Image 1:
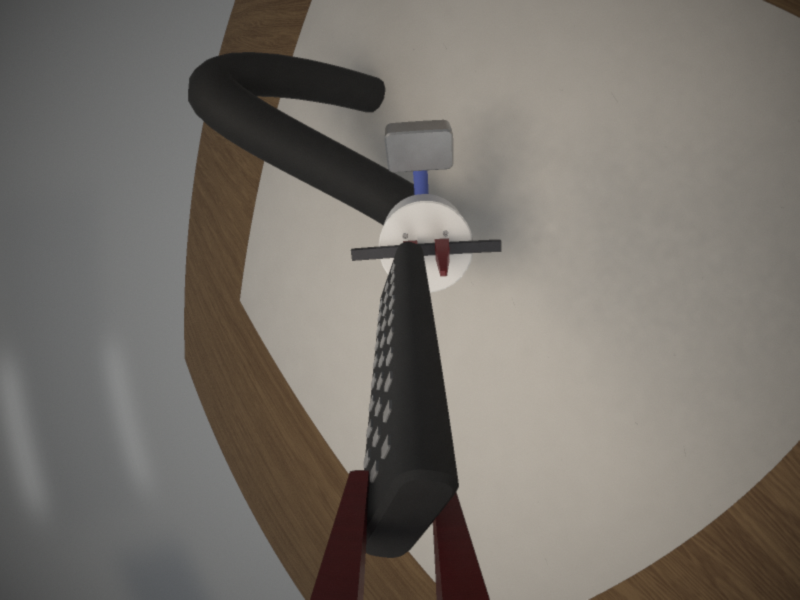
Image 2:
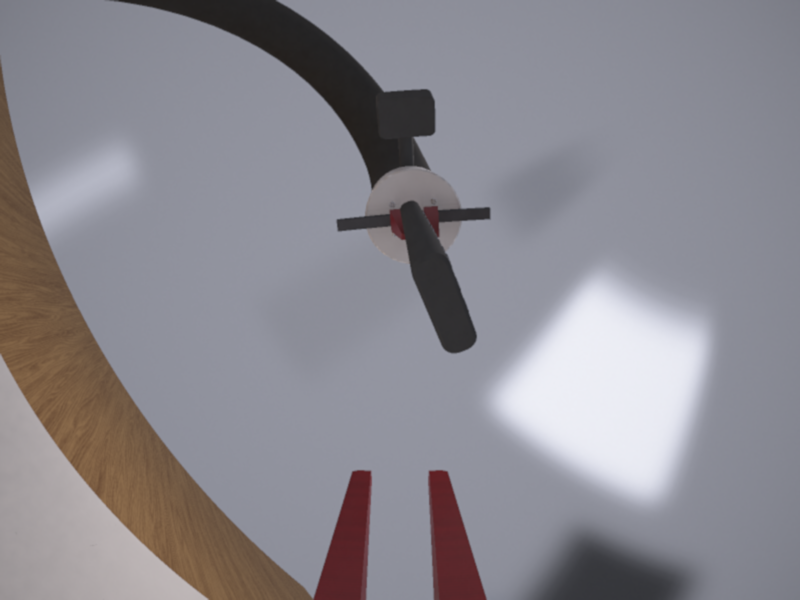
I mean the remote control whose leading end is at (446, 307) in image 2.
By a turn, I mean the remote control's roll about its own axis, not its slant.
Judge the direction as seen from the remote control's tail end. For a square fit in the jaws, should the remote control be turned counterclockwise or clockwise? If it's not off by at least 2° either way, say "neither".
counterclockwise
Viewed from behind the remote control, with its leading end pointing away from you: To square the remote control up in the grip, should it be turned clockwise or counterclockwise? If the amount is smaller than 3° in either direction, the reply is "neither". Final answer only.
counterclockwise
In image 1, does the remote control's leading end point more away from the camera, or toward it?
away
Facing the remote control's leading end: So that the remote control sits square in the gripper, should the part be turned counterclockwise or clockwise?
clockwise
